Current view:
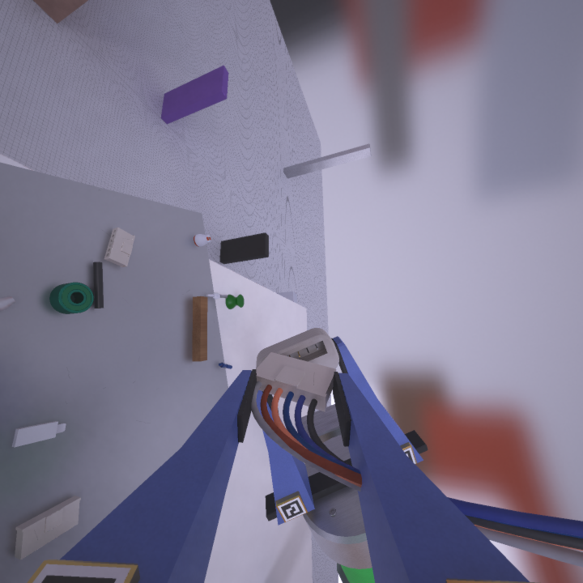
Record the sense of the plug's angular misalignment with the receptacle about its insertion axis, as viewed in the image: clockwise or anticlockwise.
clockwise
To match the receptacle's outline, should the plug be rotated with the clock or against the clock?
against
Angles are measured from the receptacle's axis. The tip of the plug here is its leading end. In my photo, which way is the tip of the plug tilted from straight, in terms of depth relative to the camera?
Toward the camera
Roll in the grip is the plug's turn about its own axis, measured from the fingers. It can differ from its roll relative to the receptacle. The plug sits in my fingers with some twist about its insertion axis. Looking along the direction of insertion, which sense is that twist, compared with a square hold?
Counterclockwise
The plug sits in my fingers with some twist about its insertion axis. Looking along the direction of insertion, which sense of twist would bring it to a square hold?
Clockwise
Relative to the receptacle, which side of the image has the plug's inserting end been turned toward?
Right
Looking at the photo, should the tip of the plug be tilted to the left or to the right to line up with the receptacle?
To the left.
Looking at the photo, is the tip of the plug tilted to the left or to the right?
To the right.
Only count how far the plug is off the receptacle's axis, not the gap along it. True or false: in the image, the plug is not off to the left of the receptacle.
True
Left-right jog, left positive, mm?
2.6 mm
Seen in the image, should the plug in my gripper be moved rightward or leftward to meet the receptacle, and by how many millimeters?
Leftward, 2.6 mm
